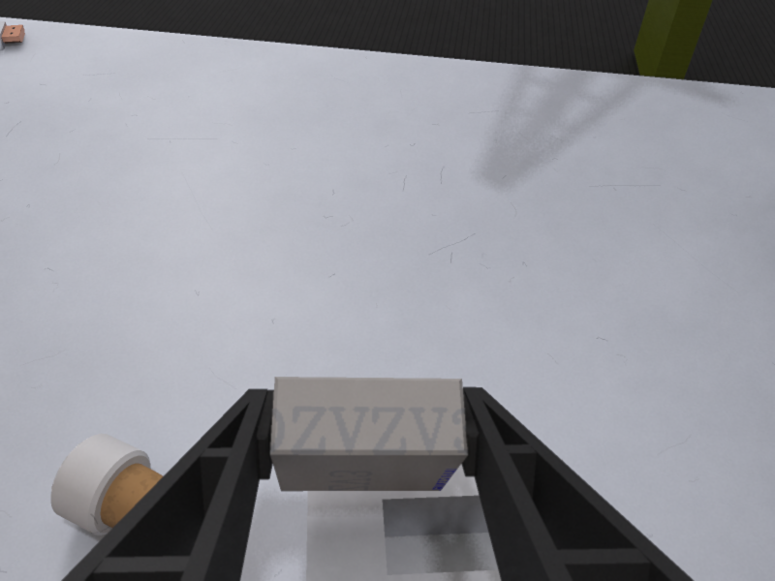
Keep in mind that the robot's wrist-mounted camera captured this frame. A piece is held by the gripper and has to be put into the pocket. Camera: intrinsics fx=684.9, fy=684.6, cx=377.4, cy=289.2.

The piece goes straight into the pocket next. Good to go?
No. Tilt the piece's top 5° left and 17° to the far side, pivoting on its lower end. Move the piece 23.2 mm right and 7.9 mm to the near side. Then guide it straight in.
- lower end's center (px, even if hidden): (361, 458)
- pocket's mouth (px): (470, 531)
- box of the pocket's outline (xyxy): [382, 492, 564, 575]
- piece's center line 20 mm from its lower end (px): (366, 431)
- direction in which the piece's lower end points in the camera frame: [-0.07, 0.46, 0.89]
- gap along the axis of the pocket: 7.7 mm
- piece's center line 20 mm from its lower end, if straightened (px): (361, 399)
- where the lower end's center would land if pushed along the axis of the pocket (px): (360, 478)
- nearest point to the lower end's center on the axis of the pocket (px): (475, 513)
